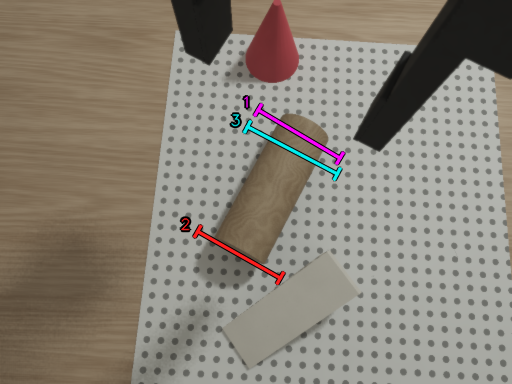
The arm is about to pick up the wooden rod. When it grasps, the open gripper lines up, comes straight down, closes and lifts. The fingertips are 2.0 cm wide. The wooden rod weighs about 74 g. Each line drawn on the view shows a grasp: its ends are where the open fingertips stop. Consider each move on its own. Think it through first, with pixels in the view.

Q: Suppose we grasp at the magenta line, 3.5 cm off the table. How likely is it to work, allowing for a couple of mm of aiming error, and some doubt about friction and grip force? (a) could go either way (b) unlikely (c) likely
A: Open fingertips: (258, 109) and (340, 158)
Way in: clear.
The fingers overlap it by 0.4 cm from their tips.
They meet a corner or a slope.
That's too steep for friction to hold.
Answer: b

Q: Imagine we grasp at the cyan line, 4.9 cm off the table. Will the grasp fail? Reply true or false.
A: Open fingertips: (247, 126) and (337, 173)
Way in: clear.
Between the pads: nothing. They close 1.0 cm short of it.
Answer: true
